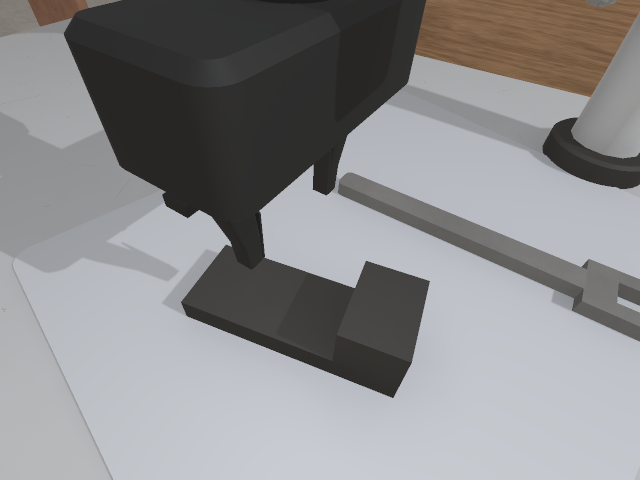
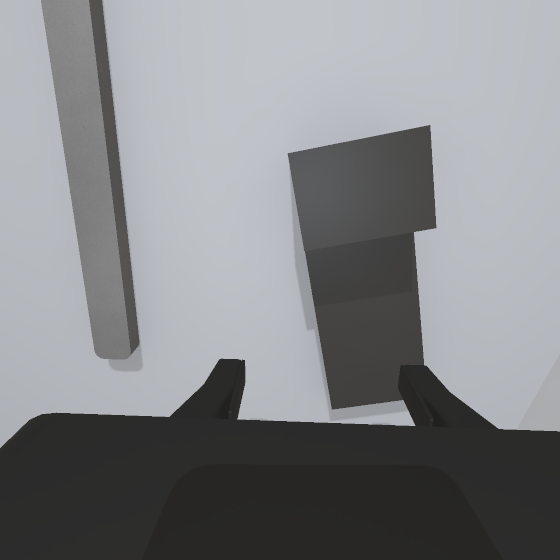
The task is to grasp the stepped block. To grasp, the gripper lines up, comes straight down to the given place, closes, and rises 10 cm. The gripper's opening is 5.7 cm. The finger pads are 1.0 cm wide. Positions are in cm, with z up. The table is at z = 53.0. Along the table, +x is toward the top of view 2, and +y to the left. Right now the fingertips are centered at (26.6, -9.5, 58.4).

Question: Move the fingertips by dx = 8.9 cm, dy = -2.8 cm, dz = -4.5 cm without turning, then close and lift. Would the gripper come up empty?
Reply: Yes.

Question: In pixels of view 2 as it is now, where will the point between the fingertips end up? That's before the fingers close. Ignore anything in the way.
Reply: (388, 126)

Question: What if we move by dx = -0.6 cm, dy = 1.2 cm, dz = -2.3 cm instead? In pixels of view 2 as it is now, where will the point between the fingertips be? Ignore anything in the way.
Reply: (289, 357)

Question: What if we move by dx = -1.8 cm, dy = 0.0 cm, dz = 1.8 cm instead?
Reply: (323, 449)

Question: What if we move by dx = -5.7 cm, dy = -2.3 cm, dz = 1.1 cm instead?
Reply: (377, 518)

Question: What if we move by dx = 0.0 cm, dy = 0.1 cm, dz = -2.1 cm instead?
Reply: (314, 346)

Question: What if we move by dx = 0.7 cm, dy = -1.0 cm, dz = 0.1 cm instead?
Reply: (349, 359)

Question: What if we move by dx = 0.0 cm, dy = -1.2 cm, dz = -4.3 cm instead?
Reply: (339, 325)

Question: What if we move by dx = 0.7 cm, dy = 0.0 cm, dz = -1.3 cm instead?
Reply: (319, 340)
